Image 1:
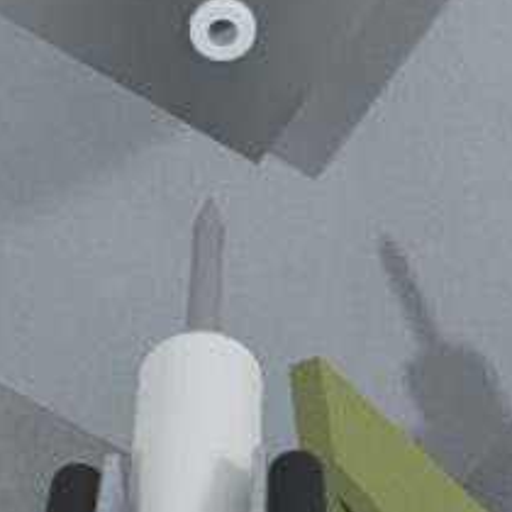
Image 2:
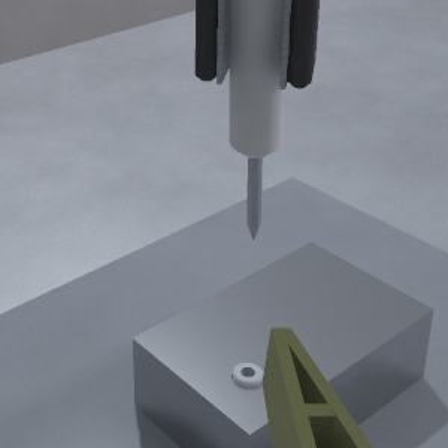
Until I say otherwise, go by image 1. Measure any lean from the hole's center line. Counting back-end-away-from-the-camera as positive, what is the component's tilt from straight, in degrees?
7 degrees
